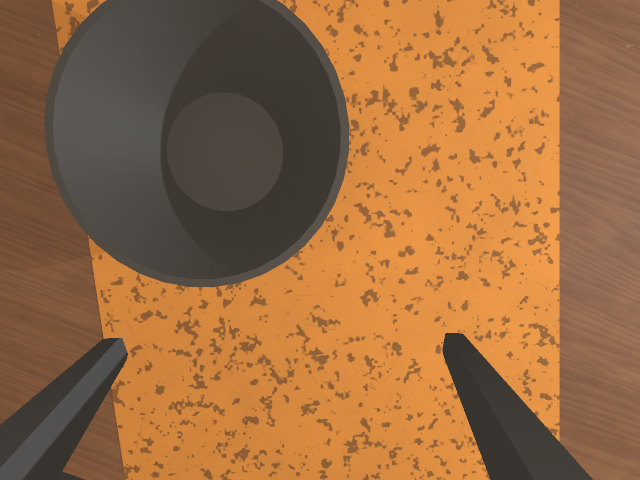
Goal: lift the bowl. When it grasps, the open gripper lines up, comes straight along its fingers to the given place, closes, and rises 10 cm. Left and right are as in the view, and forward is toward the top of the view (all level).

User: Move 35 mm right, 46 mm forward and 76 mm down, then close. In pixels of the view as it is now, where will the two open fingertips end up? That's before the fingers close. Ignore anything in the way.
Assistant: (291, 180) and (464, 177)

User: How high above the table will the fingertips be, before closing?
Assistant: 25 mm

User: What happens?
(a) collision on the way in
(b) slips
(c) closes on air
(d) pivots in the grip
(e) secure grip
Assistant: d
